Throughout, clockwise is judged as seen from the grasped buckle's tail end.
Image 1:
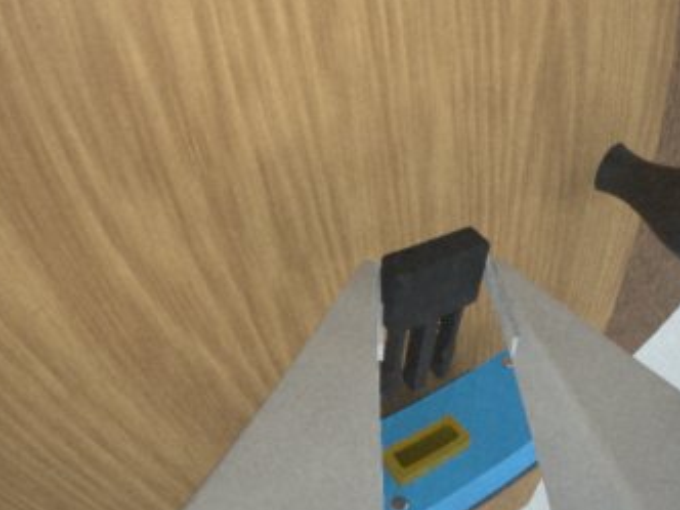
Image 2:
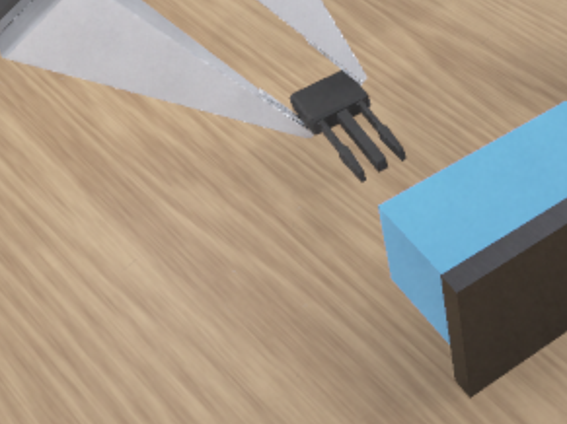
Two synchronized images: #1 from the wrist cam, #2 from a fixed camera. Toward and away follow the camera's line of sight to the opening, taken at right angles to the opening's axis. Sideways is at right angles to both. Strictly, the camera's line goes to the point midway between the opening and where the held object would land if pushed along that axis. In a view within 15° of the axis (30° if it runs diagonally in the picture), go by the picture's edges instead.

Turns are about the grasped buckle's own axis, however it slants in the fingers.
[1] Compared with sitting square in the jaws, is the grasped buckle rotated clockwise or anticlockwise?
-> anticlockwise
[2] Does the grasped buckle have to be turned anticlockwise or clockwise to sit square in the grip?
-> clockwise
